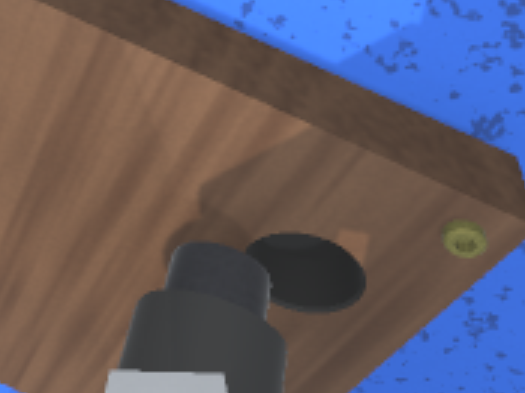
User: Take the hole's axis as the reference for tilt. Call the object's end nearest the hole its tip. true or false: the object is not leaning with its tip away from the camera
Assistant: true

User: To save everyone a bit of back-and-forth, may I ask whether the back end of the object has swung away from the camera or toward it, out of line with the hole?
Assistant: Away

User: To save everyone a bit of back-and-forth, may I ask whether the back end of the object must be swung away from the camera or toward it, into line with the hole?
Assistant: Toward

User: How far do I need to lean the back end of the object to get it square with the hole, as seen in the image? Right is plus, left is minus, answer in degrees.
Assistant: 4°

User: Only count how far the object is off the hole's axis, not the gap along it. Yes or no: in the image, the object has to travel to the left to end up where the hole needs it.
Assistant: No
